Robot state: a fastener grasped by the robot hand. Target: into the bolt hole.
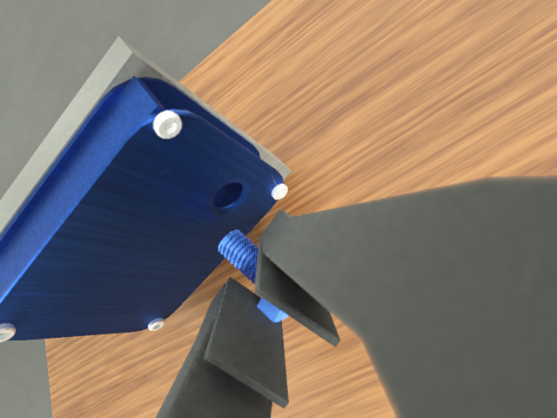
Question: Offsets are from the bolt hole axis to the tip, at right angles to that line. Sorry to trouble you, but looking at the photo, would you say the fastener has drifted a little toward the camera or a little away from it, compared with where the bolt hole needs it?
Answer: away
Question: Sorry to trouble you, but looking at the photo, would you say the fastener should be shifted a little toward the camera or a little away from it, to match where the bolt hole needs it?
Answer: toward
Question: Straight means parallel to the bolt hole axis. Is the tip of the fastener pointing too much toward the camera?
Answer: Yes
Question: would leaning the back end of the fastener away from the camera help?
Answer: no
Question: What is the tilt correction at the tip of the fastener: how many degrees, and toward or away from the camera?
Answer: 8° away from the camera
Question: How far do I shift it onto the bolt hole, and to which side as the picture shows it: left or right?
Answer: 8.7 mm to the right
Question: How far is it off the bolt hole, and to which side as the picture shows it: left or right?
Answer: 8.7 mm to the left
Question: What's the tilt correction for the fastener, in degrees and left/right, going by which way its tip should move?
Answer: 10° right
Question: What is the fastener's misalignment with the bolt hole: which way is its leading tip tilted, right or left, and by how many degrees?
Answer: Left, 10 degrees
